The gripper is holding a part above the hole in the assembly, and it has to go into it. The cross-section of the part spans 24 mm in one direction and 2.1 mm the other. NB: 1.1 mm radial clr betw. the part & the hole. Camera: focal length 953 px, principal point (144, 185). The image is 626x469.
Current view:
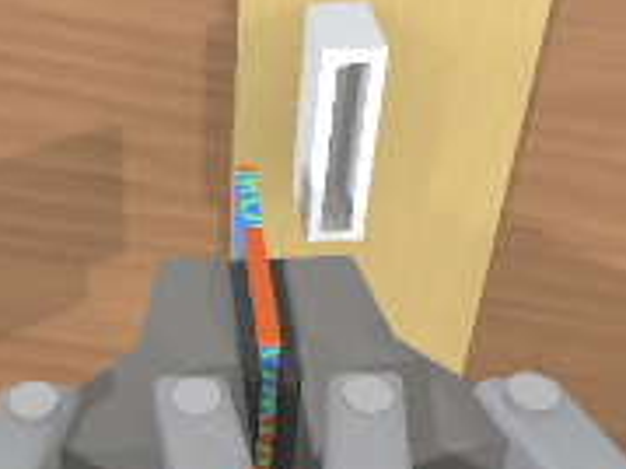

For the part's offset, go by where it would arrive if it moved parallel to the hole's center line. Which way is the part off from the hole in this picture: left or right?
left
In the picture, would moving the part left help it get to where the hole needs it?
No
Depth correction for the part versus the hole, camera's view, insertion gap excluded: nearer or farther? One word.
nearer
